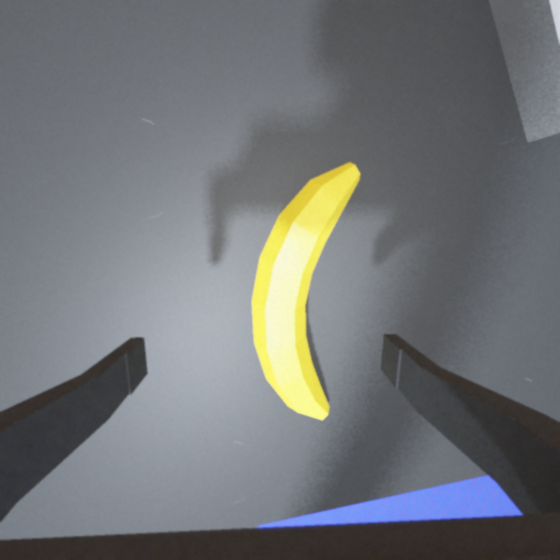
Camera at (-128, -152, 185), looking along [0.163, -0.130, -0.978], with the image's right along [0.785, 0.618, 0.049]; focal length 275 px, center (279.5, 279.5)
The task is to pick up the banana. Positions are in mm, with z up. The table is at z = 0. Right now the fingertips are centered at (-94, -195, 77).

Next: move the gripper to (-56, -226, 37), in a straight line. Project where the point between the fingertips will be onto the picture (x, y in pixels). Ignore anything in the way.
(285, 396)

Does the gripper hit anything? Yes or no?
No
